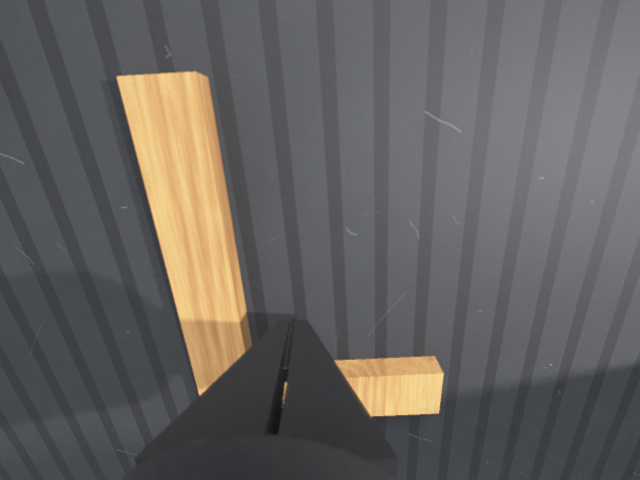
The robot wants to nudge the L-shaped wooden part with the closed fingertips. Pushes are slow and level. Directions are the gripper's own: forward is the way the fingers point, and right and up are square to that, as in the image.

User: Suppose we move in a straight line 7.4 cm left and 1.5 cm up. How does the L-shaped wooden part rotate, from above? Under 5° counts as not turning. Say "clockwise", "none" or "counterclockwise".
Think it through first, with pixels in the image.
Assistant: The push goes from (293, 324) to (114, 294).
In the image, it goes mostly left.
The center of mass is at (263, 324).
The push's line passes through the center of mass.
Pushing left, through the center of mass, slides it with almost no turn.
Answer: none

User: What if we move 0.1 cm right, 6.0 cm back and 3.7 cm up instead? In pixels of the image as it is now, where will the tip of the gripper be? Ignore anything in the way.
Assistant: (272, 357)

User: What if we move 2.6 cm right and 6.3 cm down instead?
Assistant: (346, 427)
